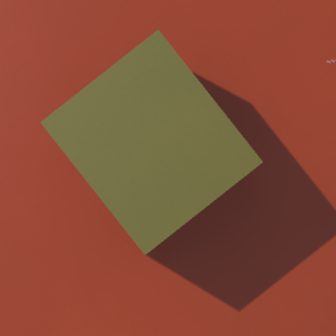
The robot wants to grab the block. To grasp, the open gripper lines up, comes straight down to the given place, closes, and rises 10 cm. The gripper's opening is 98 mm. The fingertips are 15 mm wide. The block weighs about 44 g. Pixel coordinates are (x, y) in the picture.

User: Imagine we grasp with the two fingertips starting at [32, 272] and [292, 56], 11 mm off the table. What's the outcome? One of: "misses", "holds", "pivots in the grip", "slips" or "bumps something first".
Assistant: holds
